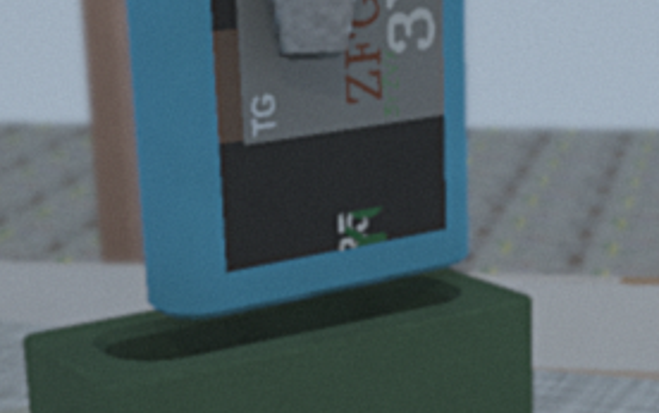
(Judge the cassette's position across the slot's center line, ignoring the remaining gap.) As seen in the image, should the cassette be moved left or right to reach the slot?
Left
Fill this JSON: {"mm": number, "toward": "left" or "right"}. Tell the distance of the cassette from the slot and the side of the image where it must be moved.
{"mm": 4, "toward": "left"}
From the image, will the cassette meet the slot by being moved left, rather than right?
Yes
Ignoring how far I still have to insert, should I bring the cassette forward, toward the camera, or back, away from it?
I should bring it forward.
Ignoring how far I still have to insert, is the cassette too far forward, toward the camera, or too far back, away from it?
It's too far back.
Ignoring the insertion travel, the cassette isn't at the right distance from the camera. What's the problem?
It's too far from the camera.
